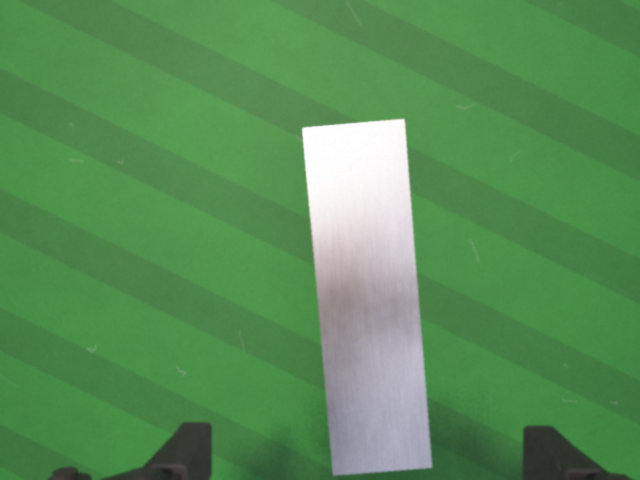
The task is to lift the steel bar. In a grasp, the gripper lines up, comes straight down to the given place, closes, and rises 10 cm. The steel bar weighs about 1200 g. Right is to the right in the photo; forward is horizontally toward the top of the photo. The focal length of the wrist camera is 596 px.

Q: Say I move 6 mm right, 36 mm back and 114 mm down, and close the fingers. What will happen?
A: It swings in the fingers, since they grip too far from its center of mass.
